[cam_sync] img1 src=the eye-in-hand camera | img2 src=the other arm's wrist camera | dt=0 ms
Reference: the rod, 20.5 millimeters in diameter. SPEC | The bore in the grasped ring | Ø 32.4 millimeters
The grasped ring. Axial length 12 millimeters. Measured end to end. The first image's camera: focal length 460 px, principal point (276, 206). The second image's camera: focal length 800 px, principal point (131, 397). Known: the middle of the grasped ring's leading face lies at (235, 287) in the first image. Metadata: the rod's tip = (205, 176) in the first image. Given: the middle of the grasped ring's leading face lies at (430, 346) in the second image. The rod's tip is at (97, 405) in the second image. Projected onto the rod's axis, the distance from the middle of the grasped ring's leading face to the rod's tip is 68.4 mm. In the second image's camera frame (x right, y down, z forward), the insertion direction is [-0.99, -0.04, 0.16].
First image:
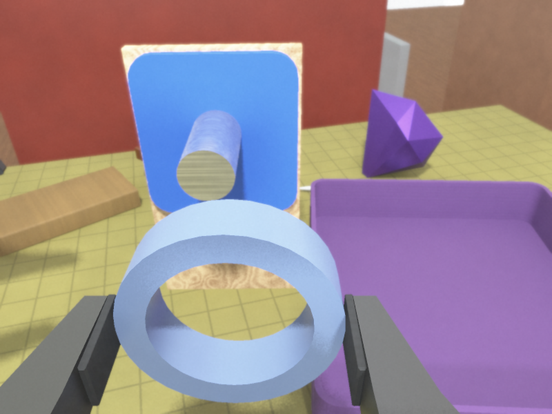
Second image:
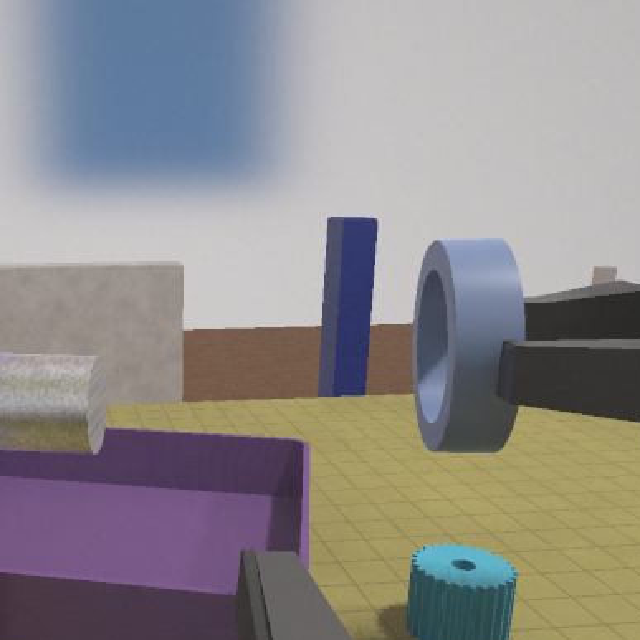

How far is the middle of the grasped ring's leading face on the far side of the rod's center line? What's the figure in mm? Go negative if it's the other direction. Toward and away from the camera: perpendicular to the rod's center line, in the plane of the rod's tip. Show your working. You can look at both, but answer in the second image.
The second image: leading end at (430, 346), rod at (97, 405)
The first image: leading end at (235, 287), rod at (205, 176)
Let g be the gap along the axis, d the offset away from the second image's camera, and s the offset downward in the second image
s ≈ -14.3 mm
In the second image it looks 69.5 mm out along the axis: 0.98 g + 0.2 d + 0.01 s = 69.5
In the first image it looks 12.0 mm across the axis (right is positive): 1.0 d + 0.08 s = 12.0
Solving: g = 68.4 mm, d = 13.1 mm
Answer: 13.1
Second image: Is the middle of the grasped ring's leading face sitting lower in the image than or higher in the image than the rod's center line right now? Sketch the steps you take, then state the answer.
Leading end at (430, 346), rod at (97, 405)
Gap along the axis ≈ 68.4 mm
Pushed straight on, it lands at (111, 339)
Its miss has a component of 66.3 px toward the top of the picture
Scale that way ≈ 4.63 px/mm
Offset = 66.3 / 4.63 = 14.3 mm
Answer: higher
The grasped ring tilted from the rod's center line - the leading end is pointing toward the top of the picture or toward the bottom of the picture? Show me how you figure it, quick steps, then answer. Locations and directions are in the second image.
Leading end at (430, 346)
10 mm back along its center line: (481, 346)
If it were straight, that would be at (481, 348)
The difference has a component of 1.5 px toward the top of the picture
At about 4.81 px/mm, that's 1.5 / 4.81 = 0.3 mm
Its tail end leans asin(0.3 / 10) = 2° that way, so its leading end points toward the bottom of the picture
Answer: down
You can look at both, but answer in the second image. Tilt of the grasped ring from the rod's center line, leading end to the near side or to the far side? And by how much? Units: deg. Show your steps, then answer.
Leading end at (430, 346)
10 mm back along its center line: (481, 346)
If it were straight, that would be at (481, 348)
The difference has a component of 0.1 px to the near side
At about 1.32 px/mm, that's 0.1 / 1.32 = 0.1 mm
Its tail end leans asin(0.1 / 10) = 1° that way, so its leading end points to the far side
Answer: 1° to the far side
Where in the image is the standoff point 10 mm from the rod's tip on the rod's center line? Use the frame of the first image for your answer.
(201, 191)
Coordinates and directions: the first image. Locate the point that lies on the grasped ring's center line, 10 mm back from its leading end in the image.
(231, 321)
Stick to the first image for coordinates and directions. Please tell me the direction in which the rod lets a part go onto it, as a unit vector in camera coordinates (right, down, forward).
[0.00, -0.55, 0.84]
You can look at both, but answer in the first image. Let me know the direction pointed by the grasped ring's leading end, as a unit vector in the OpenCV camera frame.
[0.00, -0.52, 0.86]
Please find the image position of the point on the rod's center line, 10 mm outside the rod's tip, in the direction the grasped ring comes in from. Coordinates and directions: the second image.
(145, 406)
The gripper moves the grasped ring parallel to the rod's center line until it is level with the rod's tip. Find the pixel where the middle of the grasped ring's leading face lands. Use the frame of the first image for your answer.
(250, 148)
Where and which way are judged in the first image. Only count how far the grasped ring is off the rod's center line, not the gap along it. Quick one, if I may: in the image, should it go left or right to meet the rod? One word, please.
left
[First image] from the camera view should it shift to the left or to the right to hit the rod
to the left
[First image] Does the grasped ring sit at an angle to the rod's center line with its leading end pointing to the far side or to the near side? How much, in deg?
2° to the far side
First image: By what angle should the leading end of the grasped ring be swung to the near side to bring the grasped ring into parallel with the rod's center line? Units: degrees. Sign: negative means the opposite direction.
2
